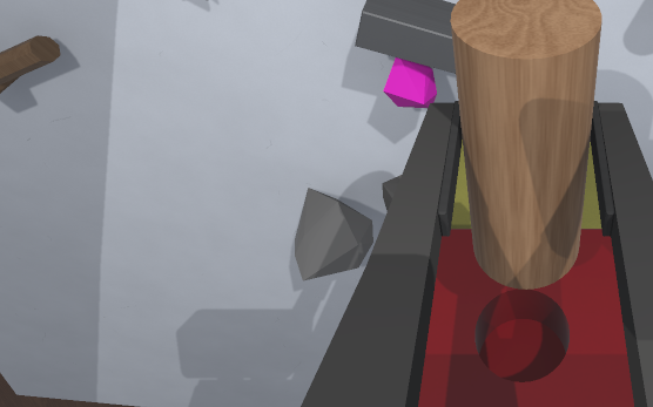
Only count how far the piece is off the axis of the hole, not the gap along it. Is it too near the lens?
No
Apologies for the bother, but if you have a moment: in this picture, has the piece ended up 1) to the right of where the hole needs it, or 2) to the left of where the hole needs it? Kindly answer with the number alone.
1
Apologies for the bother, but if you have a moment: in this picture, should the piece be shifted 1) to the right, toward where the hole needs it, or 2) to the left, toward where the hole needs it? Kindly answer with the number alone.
2
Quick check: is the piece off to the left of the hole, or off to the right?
It's off to the right.
